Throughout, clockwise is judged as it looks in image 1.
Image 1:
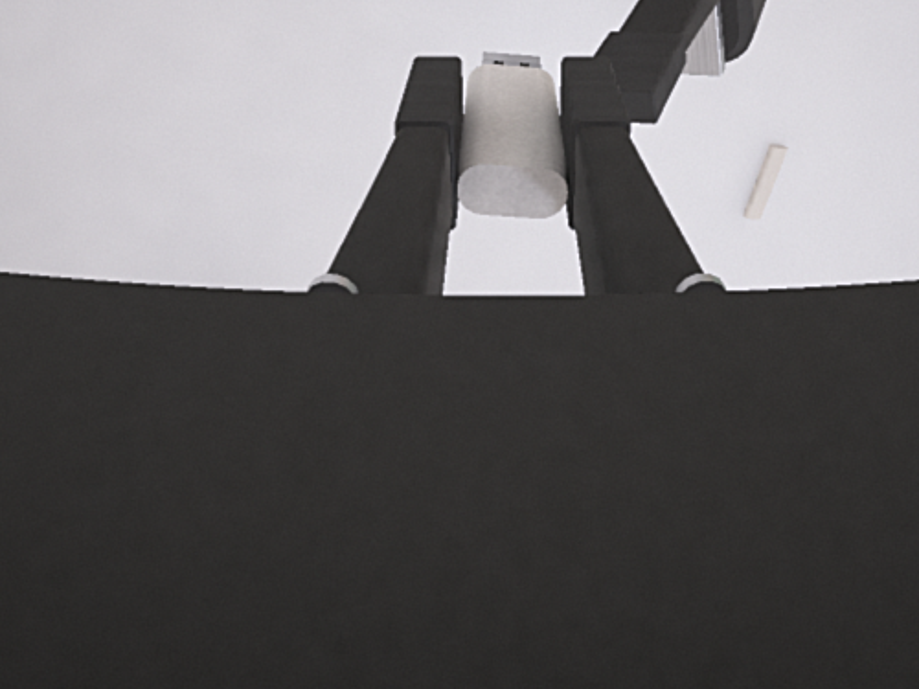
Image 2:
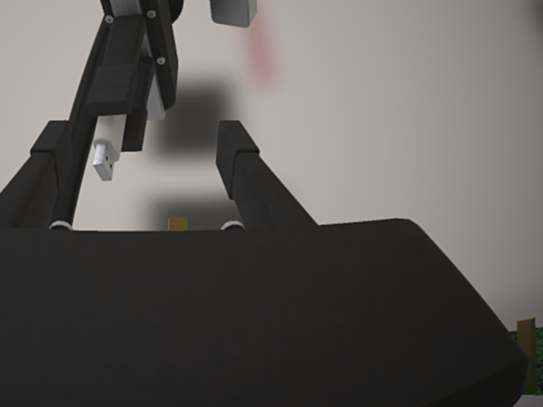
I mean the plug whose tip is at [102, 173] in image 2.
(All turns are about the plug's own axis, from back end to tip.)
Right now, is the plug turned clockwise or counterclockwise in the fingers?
Clockwise
